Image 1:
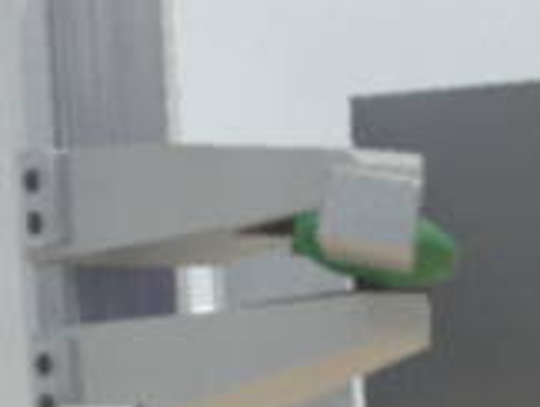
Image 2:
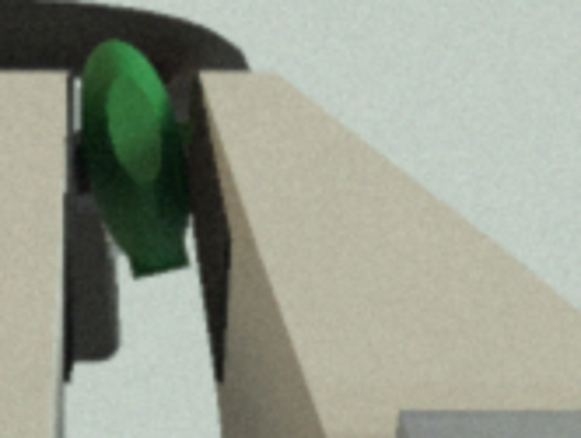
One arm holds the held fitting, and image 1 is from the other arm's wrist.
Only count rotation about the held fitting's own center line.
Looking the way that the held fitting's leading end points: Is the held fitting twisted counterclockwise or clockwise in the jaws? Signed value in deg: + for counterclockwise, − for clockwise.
13
